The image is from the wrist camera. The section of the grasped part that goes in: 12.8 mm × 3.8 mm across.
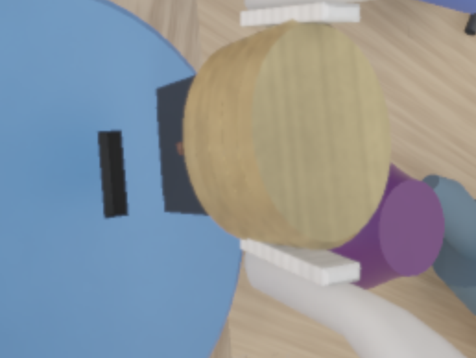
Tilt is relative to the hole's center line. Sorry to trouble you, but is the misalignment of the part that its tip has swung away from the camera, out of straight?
Yes

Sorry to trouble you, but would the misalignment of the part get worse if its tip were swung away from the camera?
Yes

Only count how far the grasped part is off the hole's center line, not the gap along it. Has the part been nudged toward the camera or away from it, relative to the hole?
Away from it

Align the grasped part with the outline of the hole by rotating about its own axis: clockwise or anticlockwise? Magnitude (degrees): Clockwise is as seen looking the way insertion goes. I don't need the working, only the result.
anticlockwise, 1.1 deg

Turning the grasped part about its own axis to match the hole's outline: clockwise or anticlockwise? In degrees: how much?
anticlockwise, 1.1 deg
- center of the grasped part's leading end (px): (171,149)
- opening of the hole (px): (113,173)
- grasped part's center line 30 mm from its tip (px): (275,136)
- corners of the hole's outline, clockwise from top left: (97,131), (121,129), (128,215), (104,219)
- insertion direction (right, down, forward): [-0.55, 0.17, 0.82]
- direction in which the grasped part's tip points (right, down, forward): [-0.44, 0.16, 0.88]
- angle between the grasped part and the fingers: 9.5 deg
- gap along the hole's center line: 11.8 mm
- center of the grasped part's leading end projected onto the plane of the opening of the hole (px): (134,154)
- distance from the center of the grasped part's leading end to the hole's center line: 4.6 mm
